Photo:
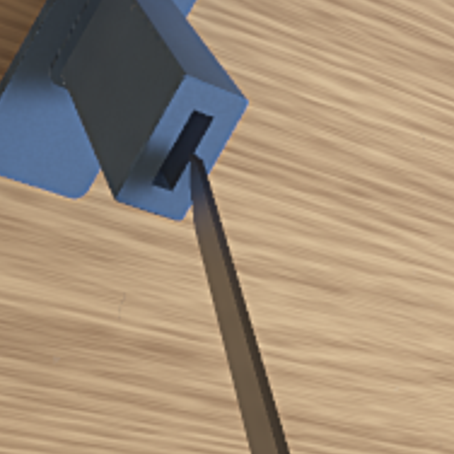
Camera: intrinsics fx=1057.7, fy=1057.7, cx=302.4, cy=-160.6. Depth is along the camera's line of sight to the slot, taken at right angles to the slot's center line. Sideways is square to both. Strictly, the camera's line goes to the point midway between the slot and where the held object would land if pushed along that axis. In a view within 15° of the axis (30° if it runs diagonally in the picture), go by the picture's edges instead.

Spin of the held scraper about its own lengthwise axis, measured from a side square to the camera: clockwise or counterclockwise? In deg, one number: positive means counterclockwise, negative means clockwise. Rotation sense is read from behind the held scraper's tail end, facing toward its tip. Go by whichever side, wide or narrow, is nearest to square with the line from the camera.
-15
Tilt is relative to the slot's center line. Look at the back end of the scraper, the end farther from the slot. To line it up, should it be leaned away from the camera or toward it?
Away
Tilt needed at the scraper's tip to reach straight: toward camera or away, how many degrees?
Toward, 6°
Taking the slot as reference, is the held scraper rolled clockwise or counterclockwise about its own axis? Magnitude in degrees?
counterclockwise, 29°
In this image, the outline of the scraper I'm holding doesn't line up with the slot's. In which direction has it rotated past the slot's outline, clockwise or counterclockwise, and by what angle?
Counterclockwise, 29°.
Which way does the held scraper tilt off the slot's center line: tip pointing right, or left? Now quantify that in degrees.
right, 7°
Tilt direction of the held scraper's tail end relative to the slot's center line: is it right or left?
left
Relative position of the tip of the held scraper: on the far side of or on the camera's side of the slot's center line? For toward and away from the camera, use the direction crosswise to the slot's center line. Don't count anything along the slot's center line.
far side
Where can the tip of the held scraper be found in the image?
(191, 167)
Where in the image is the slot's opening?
(182, 150)
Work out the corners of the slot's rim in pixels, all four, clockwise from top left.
(193, 109), (214, 117), (172, 191), (150, 184)
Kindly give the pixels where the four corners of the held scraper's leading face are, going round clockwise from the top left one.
(190, 152), (193, 152), (193, 182), (189, 182)
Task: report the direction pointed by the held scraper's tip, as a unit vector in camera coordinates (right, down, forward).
[-0.23, -0.20, 0.95]
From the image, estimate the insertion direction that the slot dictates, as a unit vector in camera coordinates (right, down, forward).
[-0.39, -0.23, 0.89]
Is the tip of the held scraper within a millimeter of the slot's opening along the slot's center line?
yes
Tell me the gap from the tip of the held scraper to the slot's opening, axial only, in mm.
0.8 mm
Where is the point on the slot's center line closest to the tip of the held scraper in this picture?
(184, 153)
